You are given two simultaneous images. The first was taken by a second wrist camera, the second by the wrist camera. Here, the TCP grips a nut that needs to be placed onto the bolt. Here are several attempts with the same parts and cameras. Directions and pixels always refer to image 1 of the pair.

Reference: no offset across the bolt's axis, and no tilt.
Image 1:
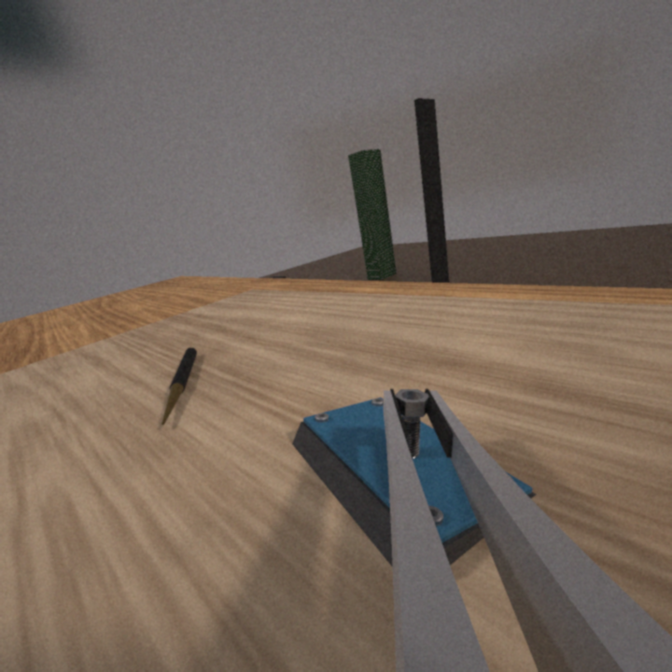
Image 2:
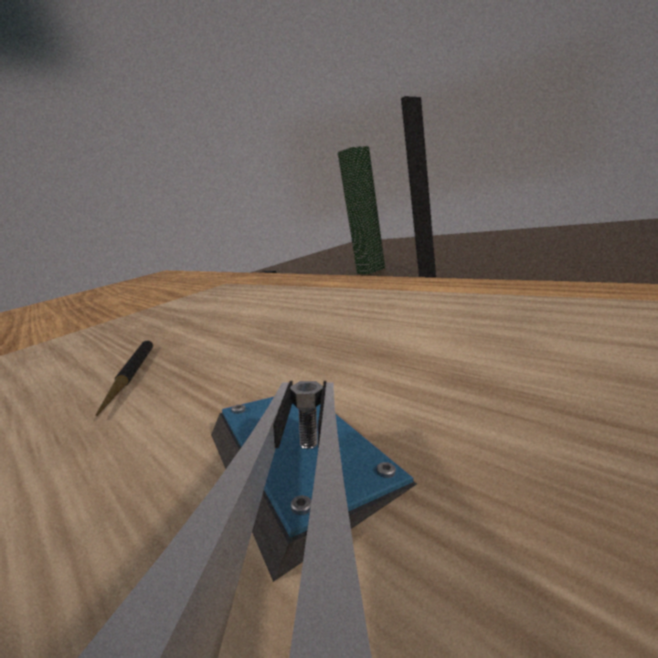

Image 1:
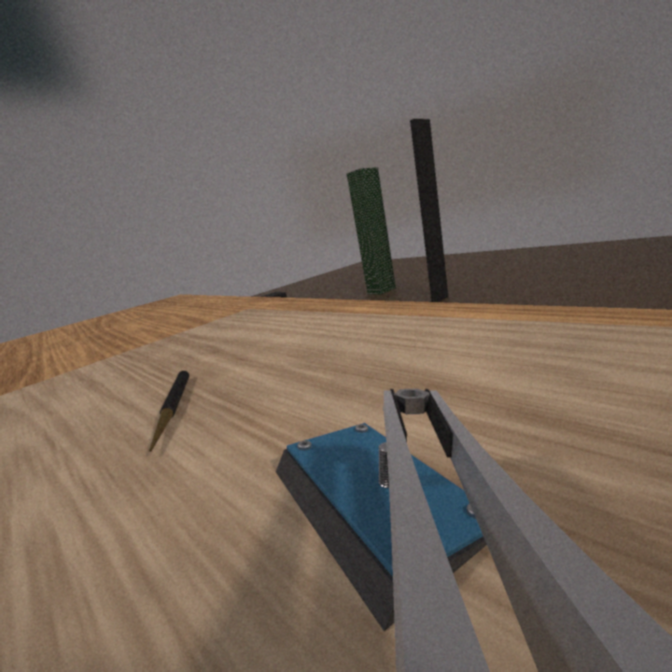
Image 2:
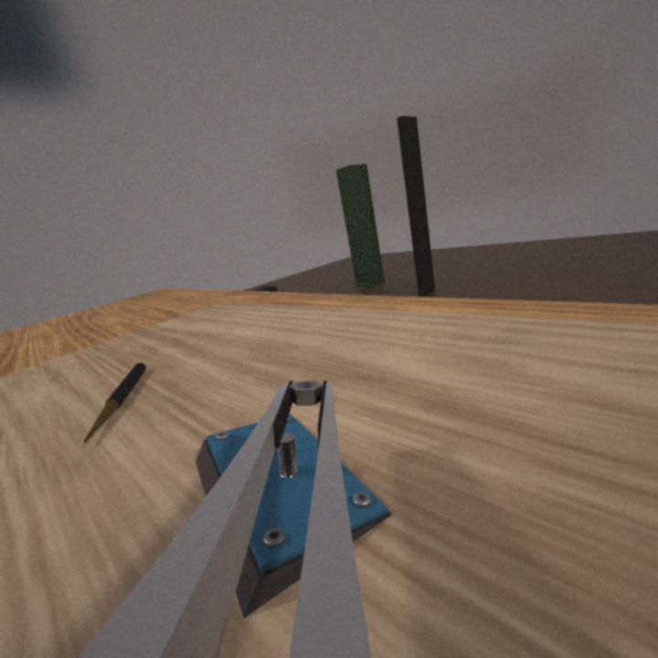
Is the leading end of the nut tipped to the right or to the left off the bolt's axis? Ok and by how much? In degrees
right, 1.6 degrees

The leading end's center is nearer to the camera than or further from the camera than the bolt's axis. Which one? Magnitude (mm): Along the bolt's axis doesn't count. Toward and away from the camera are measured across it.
further, 2 mm

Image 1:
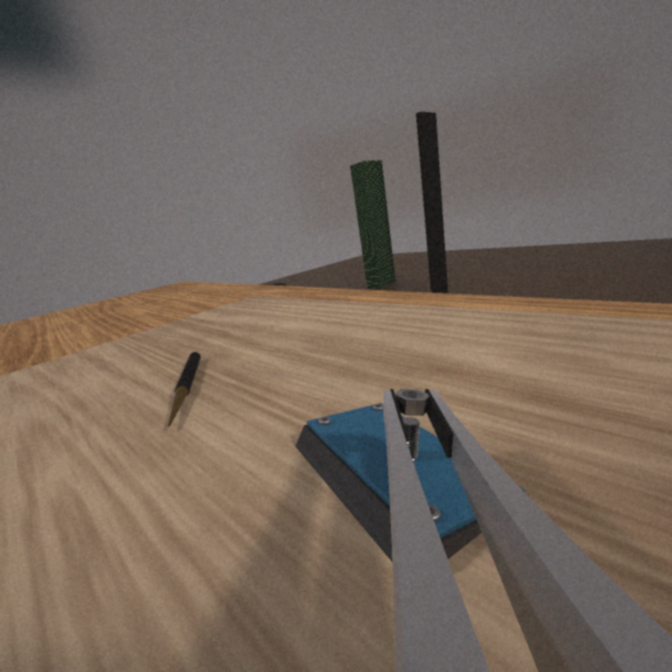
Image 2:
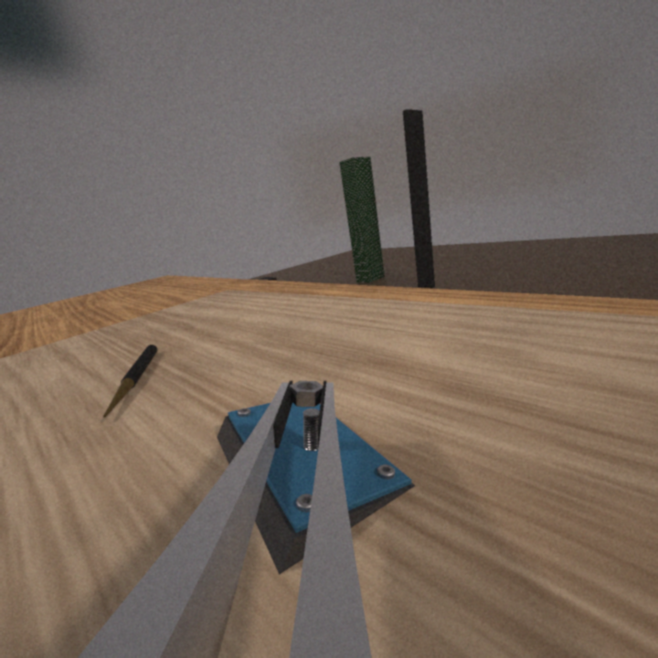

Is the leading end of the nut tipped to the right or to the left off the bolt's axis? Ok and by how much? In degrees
left, 1.1 degrees

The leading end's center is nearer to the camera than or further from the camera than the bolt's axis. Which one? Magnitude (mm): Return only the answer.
nearer, 5 mm
